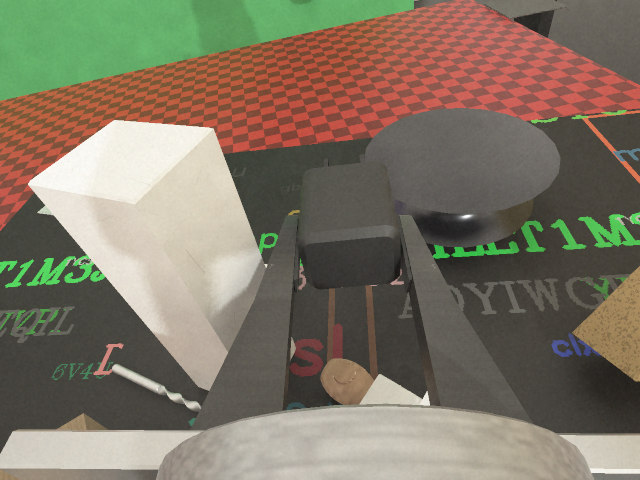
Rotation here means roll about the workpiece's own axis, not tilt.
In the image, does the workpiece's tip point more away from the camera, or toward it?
Away
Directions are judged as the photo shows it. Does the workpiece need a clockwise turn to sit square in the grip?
Yes
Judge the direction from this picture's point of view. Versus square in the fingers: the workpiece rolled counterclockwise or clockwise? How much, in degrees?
Counterclockwise, 8°
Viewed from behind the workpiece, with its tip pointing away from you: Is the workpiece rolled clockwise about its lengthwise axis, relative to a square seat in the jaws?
No
